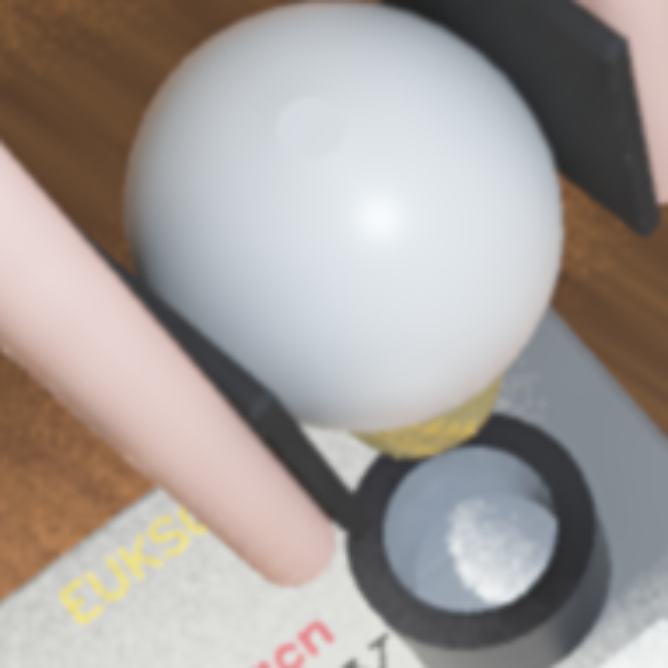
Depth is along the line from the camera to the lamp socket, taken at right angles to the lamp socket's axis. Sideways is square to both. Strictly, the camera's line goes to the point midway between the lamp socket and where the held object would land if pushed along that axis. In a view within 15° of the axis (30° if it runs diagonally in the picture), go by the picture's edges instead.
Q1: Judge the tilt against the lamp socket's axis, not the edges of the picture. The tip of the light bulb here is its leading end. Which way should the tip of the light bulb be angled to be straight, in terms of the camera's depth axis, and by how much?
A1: Toward the camera, 6°
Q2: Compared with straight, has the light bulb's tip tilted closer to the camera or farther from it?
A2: Farther from the camera.
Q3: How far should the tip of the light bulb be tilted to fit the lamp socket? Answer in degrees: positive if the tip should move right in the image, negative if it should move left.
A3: +2°
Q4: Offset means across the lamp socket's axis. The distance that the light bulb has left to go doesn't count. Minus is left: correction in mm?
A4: -2.0 mm
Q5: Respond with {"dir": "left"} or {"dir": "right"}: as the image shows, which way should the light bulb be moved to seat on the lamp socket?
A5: {"dir": "left"}
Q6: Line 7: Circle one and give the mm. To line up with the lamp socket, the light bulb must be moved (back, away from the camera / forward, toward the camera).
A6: Forward, toward the camera, 2.4 mm
